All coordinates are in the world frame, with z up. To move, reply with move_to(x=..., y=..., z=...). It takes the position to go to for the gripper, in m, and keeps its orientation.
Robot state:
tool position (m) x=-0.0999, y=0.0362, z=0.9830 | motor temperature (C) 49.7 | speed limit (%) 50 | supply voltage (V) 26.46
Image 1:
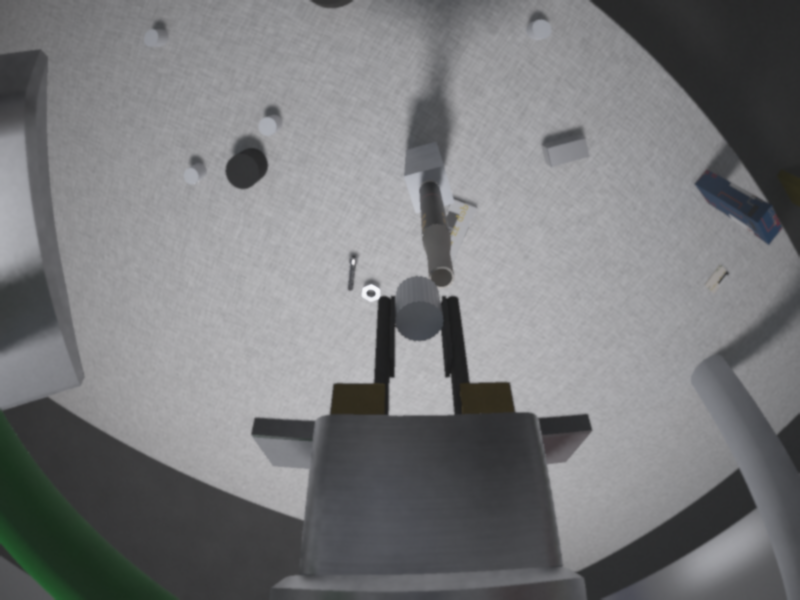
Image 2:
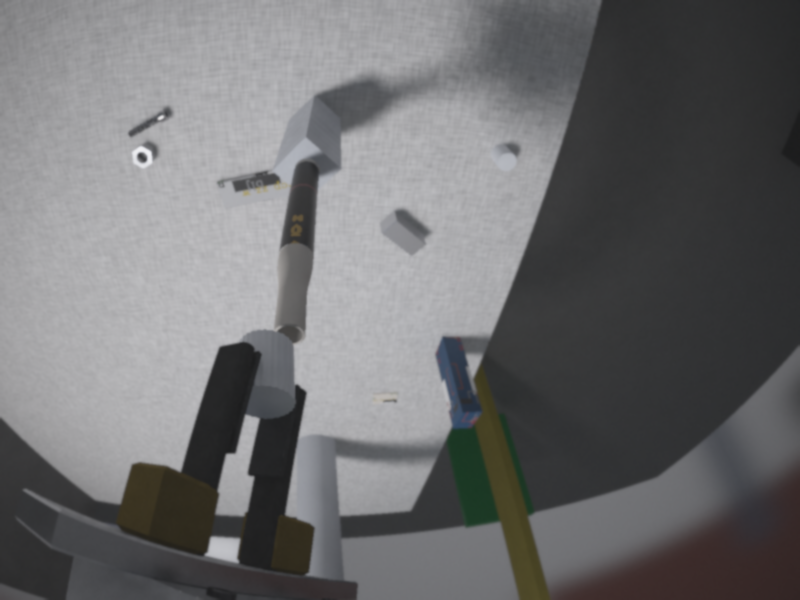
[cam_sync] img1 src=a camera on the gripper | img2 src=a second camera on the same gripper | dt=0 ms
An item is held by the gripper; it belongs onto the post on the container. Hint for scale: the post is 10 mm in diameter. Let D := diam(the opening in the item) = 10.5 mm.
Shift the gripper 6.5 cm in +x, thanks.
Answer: move_to(x=-0.0349, y=0.0362, z=0.9830)

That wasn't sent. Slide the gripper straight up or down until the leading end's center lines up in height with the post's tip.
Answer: move_to(x=-0.0999, y=0.0362, z=0.9713)
